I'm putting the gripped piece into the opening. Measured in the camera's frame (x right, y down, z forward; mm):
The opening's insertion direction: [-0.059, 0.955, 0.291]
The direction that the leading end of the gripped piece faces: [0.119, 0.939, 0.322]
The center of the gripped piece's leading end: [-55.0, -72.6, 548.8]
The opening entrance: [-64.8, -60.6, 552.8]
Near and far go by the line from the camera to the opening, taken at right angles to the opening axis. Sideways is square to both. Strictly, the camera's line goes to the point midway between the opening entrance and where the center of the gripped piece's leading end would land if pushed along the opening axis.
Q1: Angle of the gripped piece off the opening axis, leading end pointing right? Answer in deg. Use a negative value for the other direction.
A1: 10.4
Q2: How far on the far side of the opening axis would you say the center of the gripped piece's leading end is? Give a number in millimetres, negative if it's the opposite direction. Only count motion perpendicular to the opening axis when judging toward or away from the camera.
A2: -1.2
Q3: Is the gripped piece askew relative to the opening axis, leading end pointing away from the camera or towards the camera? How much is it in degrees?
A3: Away, 1.0 deg
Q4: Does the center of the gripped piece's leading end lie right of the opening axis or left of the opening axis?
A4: Right
